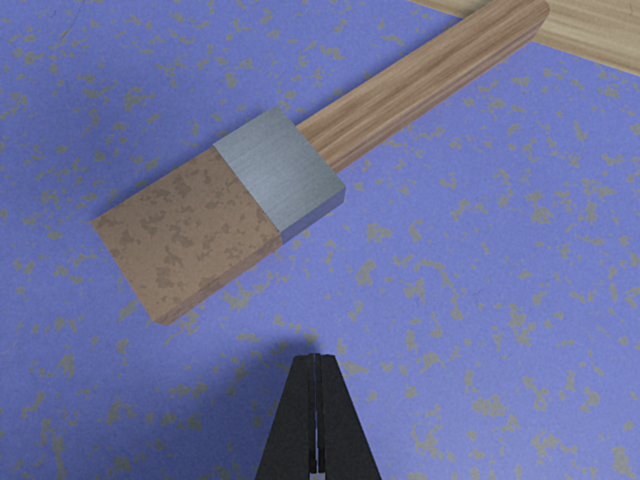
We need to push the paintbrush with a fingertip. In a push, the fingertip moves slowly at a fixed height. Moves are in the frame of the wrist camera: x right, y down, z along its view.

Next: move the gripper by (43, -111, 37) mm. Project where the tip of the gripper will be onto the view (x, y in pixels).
(428, 45)

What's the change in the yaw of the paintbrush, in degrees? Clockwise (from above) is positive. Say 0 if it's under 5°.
-13

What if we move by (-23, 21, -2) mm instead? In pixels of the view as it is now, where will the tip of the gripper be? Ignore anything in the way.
(233, 438)
